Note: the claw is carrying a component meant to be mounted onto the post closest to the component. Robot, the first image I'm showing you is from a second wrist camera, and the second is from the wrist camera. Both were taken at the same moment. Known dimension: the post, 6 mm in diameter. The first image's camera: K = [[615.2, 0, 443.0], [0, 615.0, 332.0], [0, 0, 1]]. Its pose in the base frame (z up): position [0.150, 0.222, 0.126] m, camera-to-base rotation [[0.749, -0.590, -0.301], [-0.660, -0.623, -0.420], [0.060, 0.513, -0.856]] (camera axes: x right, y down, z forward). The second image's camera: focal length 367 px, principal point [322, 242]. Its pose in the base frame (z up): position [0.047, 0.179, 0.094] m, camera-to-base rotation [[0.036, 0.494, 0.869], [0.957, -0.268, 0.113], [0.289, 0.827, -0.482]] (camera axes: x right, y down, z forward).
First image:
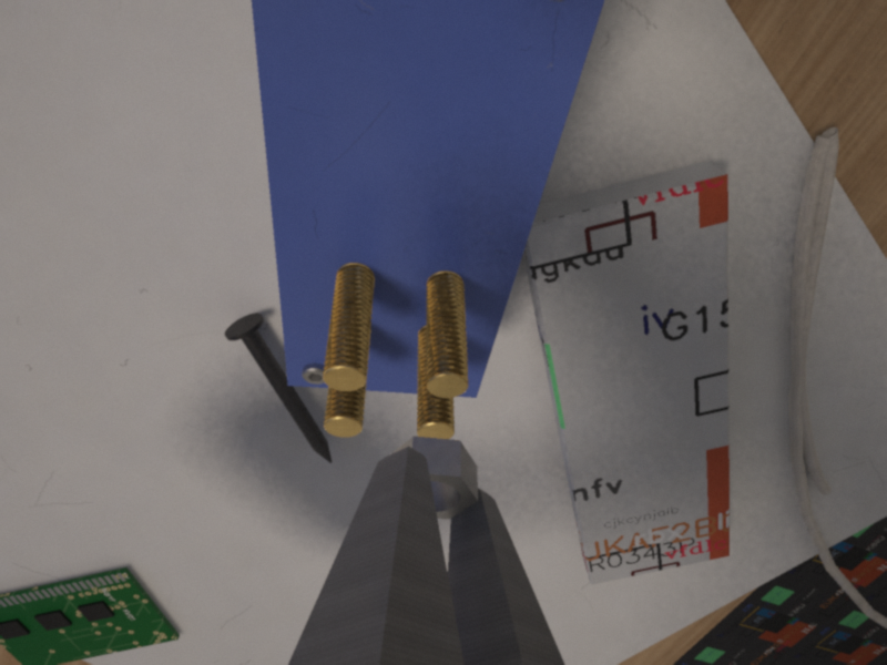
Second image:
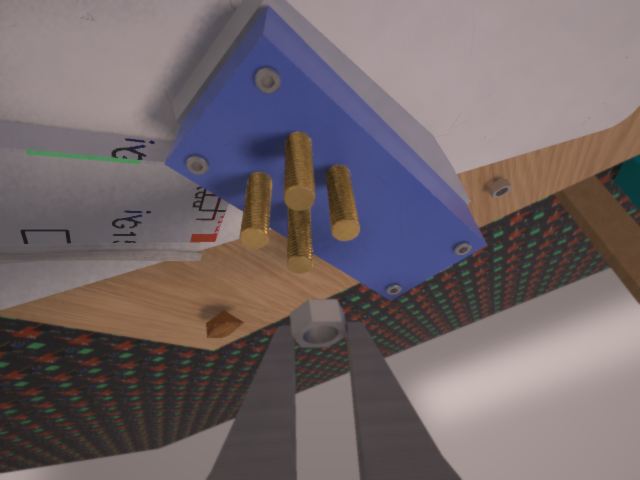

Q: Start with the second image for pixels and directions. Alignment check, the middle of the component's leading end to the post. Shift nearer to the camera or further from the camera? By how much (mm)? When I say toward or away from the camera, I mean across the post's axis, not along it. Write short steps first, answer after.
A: The second image: leading end at [317, 312], post at [299, 265]
The first image: leading end at [431, 459], post at [447, 387]
Let g be the gap along the axis, d the offset away from the second image's camera, and s the offset to the right in the second image
s ≈ 3.3 mm
In the second image it looks 9.2 mm out along the axis: 0.76 g + 0.65 d - 0.02 s = 9.2
In the first image it looks 8.7 mm out along the axis: 0.82 g - 0.32 d - 0.47 s = 8.7
Solving: g = 12.4 mm, d = -0.2 mm
So: Further, 0.2 mm
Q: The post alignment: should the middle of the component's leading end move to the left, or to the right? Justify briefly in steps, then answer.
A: Leading end at [317, 312], post at [299, 265]
Gap along the axis ≈ 12.4 mm
Pushed straight on, it lands at [314, 264]
Its miss has a component of 14.9 px to the right
Scale that way ≈ 4.51 px/mm
Offset = 14.9 / 4.51 = 3.3 mm
So: Left
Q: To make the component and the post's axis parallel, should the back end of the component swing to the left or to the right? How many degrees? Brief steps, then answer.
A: Leading end at [317, 312]
10 mm back along its center line: [324, 359]
If it were straight, that would be at [319, 359]
The difference has a component of 5.3 px to the right
At about 5.56 px/mm, that's 5.3 / 5.56 = 1.0 mm
Its back end leans asin(1.0 / 10) = 6° that way, so its leading end points to the left
So: Left, 6 degrees
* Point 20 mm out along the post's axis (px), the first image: [450, 528]
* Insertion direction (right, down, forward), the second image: [-0.05, -0.72, 0.70]
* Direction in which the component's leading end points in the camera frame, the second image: [-0.15, -0.73, 0.67]
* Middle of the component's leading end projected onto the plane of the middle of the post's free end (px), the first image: [431, 376]
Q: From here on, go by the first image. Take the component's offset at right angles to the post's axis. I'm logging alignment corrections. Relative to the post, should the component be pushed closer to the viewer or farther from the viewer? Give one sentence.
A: It should be pushed farther from the viewer.
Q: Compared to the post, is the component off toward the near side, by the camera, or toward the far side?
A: Toward the near side, 2.5 mm.
